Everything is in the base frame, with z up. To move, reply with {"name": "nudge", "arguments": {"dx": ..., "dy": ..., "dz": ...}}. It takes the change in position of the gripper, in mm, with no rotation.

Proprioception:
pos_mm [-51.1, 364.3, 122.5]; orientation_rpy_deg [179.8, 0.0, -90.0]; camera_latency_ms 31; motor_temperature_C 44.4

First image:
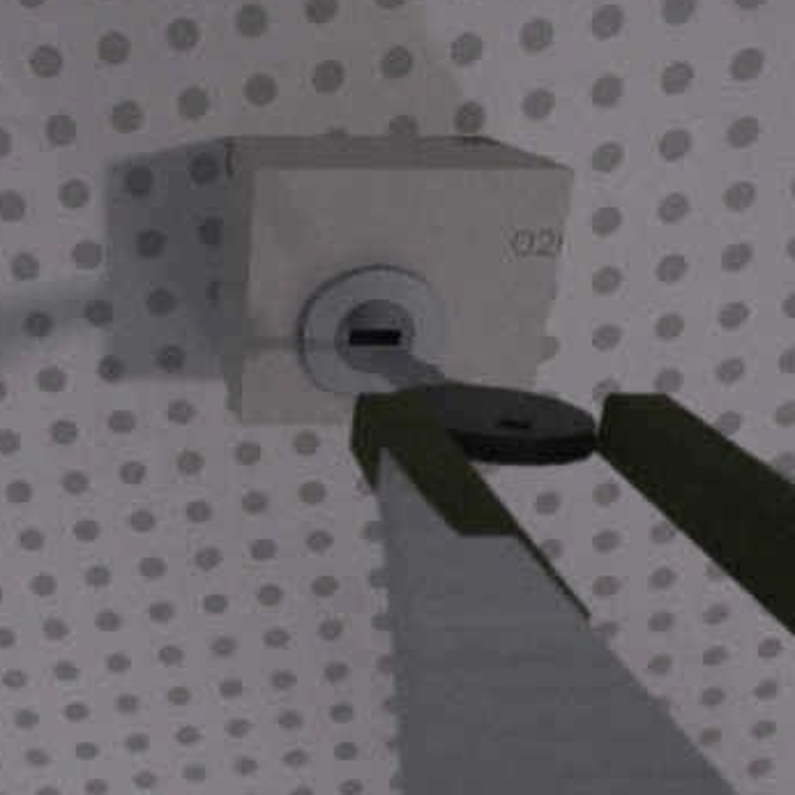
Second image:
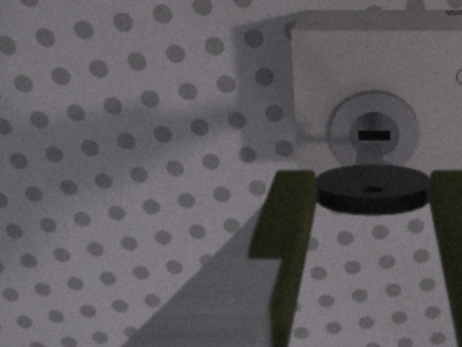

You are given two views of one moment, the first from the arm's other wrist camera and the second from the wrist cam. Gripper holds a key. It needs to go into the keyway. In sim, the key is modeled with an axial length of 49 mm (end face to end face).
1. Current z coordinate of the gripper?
122.5
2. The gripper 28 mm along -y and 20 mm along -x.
{"name": "nudge", "arguments": {"dx": -20.0, "dy": -28.0, "dz": 0.0}}
